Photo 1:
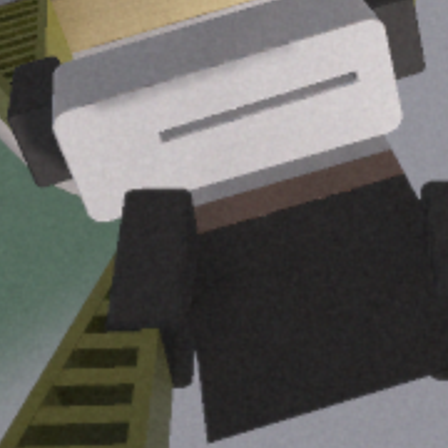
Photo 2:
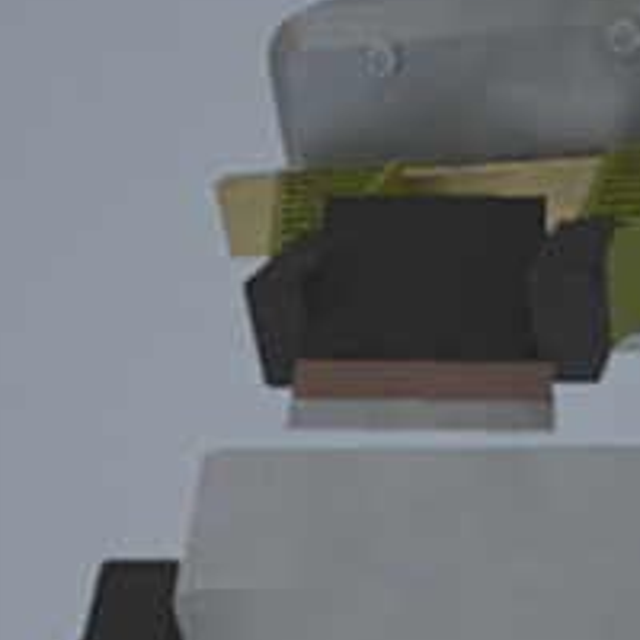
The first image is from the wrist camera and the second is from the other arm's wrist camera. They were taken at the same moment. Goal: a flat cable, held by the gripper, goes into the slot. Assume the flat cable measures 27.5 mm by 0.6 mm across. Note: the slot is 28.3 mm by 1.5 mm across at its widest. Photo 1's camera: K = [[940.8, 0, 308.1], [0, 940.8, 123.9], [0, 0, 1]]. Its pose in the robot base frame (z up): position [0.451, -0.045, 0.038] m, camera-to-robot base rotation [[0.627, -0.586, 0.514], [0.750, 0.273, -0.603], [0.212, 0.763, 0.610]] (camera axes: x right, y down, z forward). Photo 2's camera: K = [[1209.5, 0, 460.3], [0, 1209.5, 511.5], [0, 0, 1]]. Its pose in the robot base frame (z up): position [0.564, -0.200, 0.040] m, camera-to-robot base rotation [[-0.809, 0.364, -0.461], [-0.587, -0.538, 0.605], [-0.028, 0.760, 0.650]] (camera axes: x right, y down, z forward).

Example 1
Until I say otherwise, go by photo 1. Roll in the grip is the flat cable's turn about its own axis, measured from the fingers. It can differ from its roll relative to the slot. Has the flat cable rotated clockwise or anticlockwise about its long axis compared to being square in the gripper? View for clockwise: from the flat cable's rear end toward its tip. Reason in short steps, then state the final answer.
Across its tip, its midline runs from (181, 194) to (379, 136)
Square in the fingers, that would run from (177, 177) to (381, 154)
So it's rolled about 11° anticlockwise
So: anticlockwise

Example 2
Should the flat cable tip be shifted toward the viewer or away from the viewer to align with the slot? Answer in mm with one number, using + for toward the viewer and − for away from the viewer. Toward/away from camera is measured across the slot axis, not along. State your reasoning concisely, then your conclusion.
Photo 1: tip at (281, 165), slot at (258, 106)
Photo 2: tip at (420, 429), slot at (418, 504)
Let g be the gap along the axis, d the offset away from photo 1's camera, and s the offset to the right in photo 1
s ≈ -0.2 mm
In photo 1 it looks 8.0 mm out along the axis: 0.47 g + 0.88 d = 8.0
In photo 2 it looks 7.6 mm out along the axis: 0.74 g - 0.67 d + 0.04 s = 7.6
Solving: g = 12.5 mm, d = 2.4 mm
So: 2.4

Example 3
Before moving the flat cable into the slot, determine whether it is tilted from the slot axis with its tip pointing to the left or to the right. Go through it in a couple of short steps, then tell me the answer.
Tip at (281, 165)
30 mm back along its center line: (329, 314)
If it were straight, that would be at (340, 312)
The difference has a component of 11.1 px to the left
At about 10.02 px/mm, that's 11.1 / 10.02 = 1.1 mm
Its rear end leans asin(1.1 / 30) = 2° that way, so its tip points to the right
So: right
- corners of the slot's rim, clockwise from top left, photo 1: (158, 132), (355, 71), (357, 80), (161, 141)
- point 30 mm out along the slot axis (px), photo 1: (307, 224)
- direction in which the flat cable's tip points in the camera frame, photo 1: [-0.19, -0.46, 0.87]
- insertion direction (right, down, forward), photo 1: [-0.22, -0.45, 0.86]
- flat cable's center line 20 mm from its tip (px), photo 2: (428, 305)
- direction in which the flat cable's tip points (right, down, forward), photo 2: [-0.03, 0.75, -0.66]
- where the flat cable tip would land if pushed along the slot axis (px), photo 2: (419, 522)
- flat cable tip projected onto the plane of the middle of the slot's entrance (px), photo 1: (263, 121)
